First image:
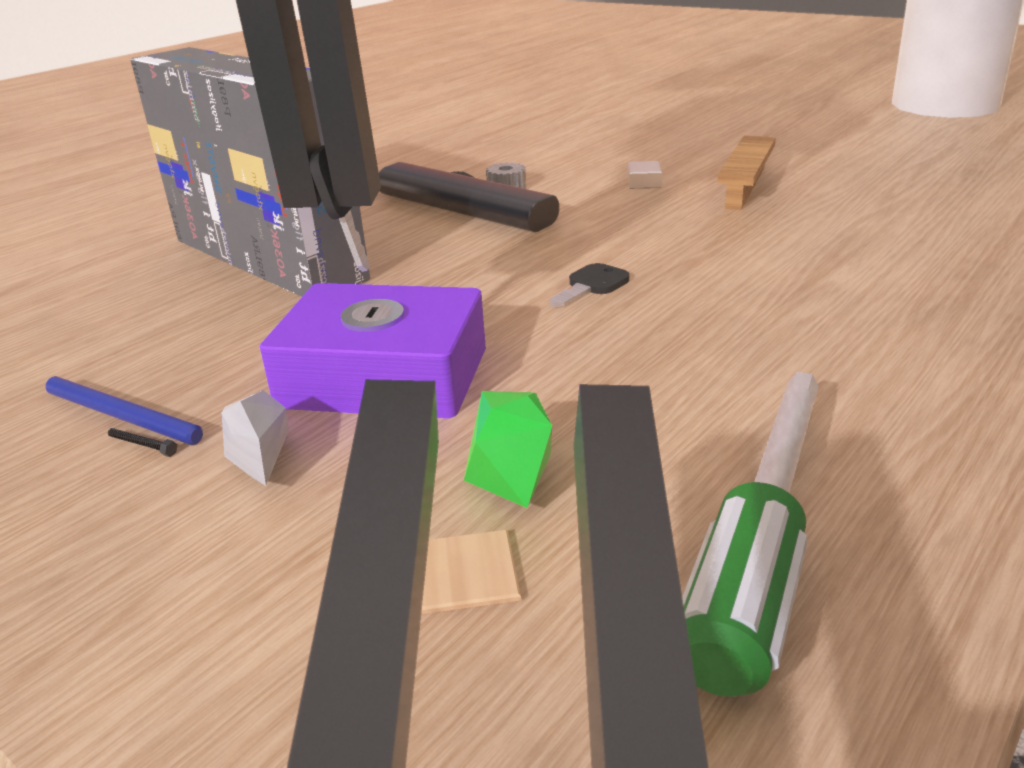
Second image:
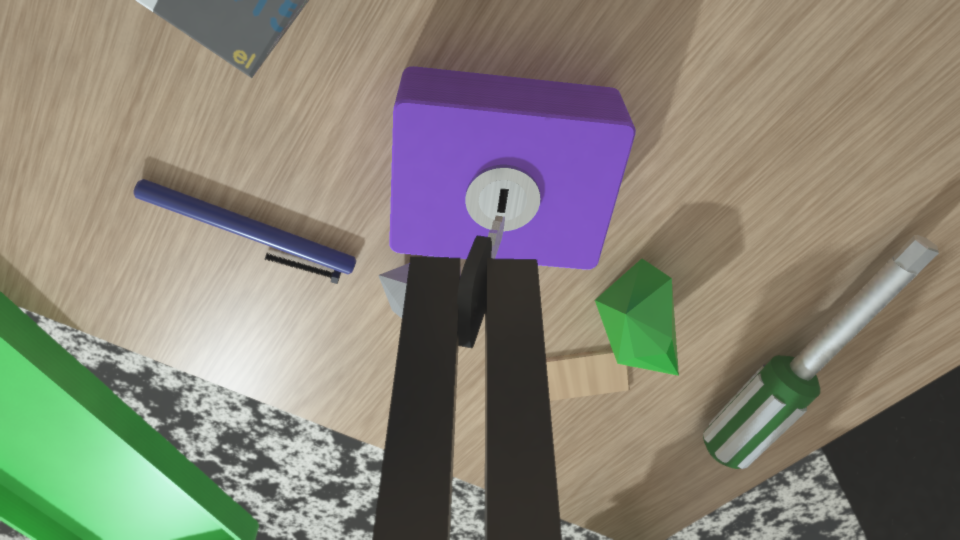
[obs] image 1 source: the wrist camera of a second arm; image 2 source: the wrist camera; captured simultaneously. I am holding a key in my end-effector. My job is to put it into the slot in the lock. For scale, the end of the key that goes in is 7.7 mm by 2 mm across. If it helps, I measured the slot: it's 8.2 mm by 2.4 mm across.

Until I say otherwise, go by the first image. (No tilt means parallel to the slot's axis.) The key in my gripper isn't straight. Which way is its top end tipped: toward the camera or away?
Away from the camera.

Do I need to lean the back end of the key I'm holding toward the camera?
Yes.

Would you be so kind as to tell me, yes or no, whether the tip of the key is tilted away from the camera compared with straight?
No

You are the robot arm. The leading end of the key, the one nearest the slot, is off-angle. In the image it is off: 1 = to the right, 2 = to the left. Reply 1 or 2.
1

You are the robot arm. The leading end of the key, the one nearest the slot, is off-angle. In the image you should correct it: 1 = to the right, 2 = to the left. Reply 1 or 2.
2

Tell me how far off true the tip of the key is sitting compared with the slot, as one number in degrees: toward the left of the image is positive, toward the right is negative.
-11.4°

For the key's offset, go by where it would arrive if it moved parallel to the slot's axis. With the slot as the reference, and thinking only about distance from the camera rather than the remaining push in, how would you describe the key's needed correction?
Closer to the camera

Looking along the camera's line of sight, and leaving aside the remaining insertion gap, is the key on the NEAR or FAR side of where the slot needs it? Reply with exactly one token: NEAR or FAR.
FAR

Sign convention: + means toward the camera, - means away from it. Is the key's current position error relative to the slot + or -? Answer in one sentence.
The error is -.
